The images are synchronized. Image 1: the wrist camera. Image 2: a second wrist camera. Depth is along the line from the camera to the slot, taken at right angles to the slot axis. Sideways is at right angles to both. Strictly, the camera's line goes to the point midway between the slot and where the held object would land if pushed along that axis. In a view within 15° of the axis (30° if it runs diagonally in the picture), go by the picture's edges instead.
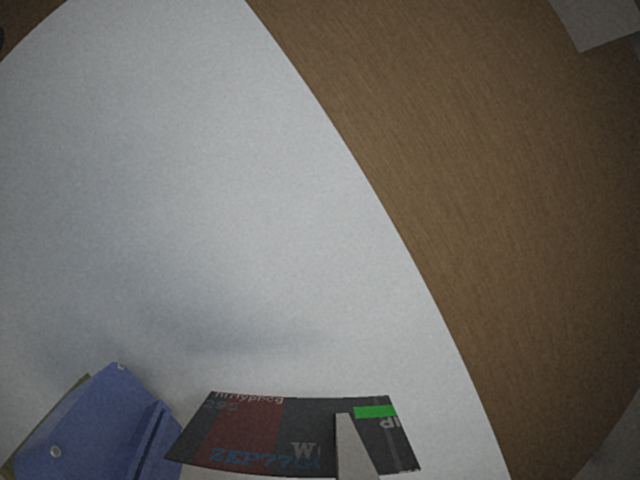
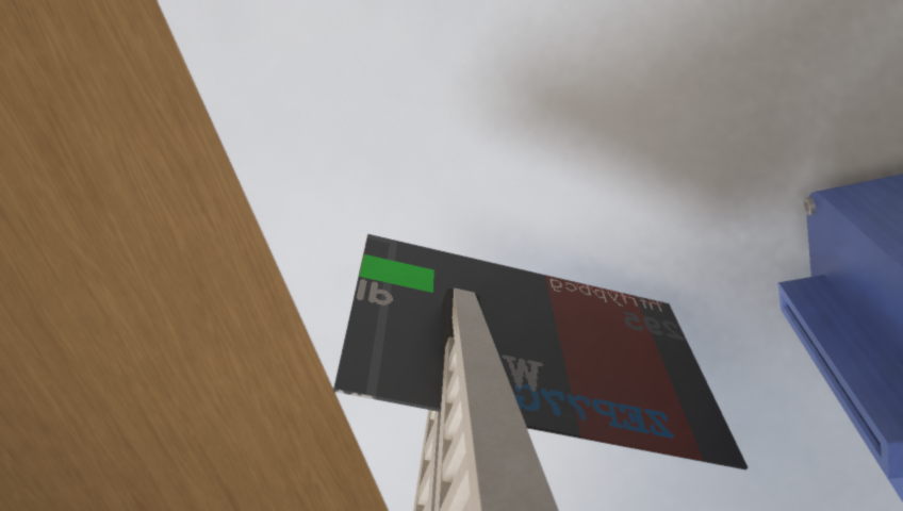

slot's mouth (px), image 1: (150, 442)
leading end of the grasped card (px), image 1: (190, 420)
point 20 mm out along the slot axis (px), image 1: (180, 427)
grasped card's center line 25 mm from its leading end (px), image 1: (248, 427)
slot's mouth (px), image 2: (822, 362)
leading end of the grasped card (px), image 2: (702, 374)
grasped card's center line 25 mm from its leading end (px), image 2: (607, 353)
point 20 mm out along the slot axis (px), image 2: (729, 374)
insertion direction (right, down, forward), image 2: [0.94, -0.20, -0.27]
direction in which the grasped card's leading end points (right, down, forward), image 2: [0.96, 0.22, 0.15]
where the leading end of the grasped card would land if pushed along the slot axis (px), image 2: (820, 358)
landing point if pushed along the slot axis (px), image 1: (151, 439)
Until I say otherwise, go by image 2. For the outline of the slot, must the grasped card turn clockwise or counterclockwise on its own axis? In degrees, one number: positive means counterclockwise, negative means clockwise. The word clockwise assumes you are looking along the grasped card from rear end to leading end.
9
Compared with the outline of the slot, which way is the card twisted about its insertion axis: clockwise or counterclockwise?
It's twisted clockwise.
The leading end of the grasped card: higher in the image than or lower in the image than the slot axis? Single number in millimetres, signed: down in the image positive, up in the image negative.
-1
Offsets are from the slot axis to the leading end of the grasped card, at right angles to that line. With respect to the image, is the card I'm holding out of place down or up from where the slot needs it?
up
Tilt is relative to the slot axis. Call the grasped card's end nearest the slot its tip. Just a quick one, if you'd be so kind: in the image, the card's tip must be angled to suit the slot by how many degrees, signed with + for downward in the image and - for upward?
-18°
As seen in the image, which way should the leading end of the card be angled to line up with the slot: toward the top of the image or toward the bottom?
top
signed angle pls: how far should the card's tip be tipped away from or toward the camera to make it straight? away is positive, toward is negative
-30°
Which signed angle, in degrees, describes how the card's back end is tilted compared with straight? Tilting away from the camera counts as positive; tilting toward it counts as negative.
-30°
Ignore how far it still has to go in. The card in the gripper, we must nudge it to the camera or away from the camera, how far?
To the camera, 1 mm.
